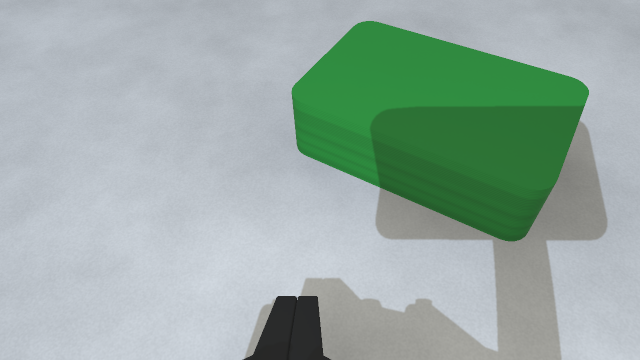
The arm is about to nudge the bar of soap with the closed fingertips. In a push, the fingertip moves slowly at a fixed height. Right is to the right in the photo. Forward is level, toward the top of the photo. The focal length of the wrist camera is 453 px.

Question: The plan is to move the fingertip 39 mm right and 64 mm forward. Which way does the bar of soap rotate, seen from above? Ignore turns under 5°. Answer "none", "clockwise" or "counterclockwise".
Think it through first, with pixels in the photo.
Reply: The push goes from [298, 321] to [416, 142].
In the photo, it goes mostly up.
The center of mass is at [431, 117]. Projected to the push's height, it's at [430, 121].
The push's line passes through the center of mass.
Pushing up, through the center of mass, slides it with almost no turn.
Answer: none
